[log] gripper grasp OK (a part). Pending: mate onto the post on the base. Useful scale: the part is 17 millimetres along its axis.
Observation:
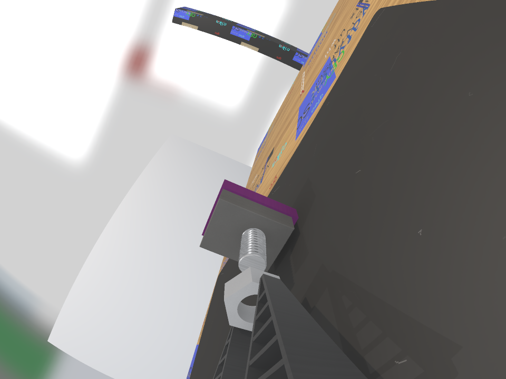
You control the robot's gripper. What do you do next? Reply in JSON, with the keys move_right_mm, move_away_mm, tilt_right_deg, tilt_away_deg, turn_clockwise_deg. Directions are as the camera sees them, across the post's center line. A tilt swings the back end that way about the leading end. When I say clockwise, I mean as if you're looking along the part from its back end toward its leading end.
{"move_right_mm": -1.5, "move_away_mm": -0.6, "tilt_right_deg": -5, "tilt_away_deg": 12, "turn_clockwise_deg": 0}
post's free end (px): (252, 265)
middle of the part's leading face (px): (253, 292)
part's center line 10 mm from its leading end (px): (255, 302)
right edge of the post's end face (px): (265, 266)
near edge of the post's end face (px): (252, 255)
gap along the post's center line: 25.3 mm
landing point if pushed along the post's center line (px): (254, 266)
